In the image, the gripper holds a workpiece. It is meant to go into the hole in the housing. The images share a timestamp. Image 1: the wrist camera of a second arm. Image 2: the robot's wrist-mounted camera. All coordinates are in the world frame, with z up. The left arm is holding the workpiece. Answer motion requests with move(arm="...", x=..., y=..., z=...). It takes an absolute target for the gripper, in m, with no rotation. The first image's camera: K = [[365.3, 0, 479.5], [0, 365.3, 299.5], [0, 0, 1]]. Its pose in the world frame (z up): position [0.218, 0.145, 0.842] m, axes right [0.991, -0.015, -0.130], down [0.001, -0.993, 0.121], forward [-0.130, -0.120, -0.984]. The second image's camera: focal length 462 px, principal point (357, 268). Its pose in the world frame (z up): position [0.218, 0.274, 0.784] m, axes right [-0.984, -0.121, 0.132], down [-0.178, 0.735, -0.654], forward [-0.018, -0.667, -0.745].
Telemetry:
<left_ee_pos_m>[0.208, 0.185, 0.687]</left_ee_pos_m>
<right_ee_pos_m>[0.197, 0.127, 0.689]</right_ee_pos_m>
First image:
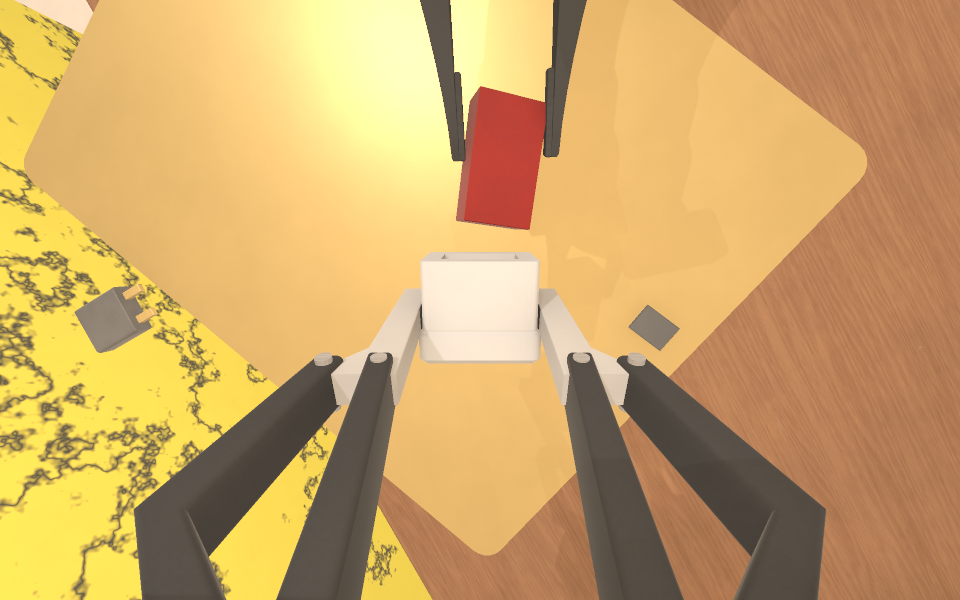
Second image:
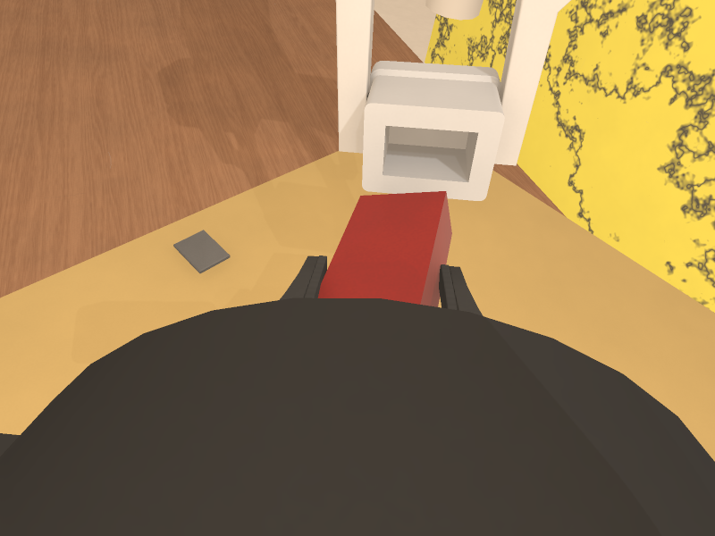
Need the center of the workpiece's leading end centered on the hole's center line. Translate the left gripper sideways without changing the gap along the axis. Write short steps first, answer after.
Now at [0.208, 0.185, 0.687]
Move by [-0.003, -0.002, 0.016]
x: 0.208 - 0.003 = 0.205
y: 0.185 - 0.002 = 0.183
z: 0.687 + 0.016 = 0.703
Final answer: move(arm="left", x=0.205, y=0.183, z=0.703)
